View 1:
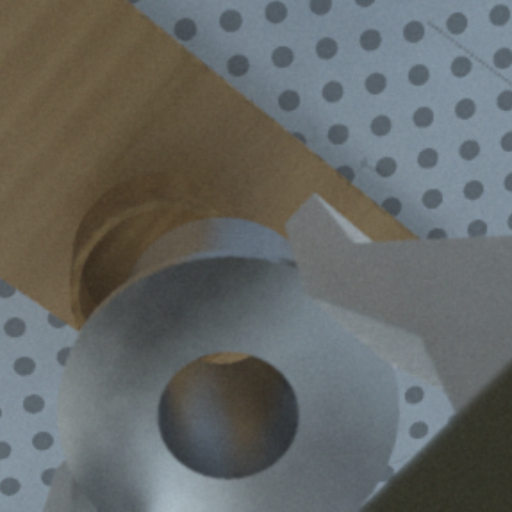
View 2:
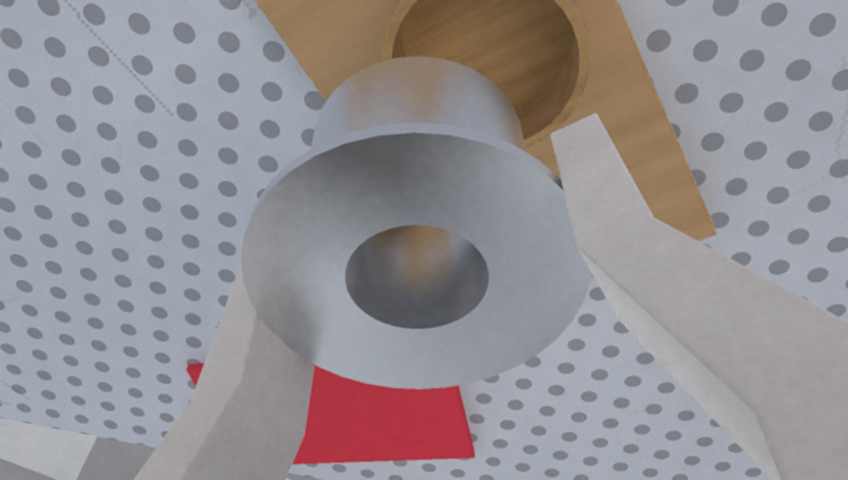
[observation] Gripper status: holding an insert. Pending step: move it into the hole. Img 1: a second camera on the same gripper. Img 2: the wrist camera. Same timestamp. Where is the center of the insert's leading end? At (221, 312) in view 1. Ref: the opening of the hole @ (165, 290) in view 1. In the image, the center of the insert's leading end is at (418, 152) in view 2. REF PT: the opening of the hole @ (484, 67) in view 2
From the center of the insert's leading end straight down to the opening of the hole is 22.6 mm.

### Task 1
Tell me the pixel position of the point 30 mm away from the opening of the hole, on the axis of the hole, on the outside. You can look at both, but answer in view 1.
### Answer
(181, 379)
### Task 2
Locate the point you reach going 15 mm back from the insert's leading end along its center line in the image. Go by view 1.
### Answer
(224, 361)
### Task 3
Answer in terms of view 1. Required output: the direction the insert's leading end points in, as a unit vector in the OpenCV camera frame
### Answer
[0.00, -0.20, 0.98]
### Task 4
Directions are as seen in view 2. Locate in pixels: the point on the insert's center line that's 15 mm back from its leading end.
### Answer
(417, 213)
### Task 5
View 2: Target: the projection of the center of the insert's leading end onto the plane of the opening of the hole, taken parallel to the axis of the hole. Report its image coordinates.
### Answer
(431, 86)
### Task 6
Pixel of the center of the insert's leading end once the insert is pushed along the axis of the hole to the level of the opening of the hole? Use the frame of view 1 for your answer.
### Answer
(204, 254)
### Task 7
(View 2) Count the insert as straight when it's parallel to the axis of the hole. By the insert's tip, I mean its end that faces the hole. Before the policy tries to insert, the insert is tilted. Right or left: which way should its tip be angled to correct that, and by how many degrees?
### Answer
Right, 6 degrees
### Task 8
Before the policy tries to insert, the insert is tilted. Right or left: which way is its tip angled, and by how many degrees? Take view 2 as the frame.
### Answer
Left, 6 degrees
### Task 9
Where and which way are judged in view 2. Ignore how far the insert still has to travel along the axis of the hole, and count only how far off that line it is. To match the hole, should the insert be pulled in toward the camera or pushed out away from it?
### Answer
Pulled in
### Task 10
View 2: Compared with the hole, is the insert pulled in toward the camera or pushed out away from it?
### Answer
Pushed out
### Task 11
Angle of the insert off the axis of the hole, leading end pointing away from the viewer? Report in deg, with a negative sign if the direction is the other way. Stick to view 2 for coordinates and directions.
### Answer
-2
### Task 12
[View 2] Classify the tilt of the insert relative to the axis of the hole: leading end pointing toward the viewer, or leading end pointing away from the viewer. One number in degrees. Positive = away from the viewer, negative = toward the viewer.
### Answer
-2
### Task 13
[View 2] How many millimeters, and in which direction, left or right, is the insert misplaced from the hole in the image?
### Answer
8.6 mm, left
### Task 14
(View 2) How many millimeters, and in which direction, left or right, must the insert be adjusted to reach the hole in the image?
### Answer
8.6 mm, right
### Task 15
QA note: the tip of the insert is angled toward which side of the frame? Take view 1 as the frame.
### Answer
Right
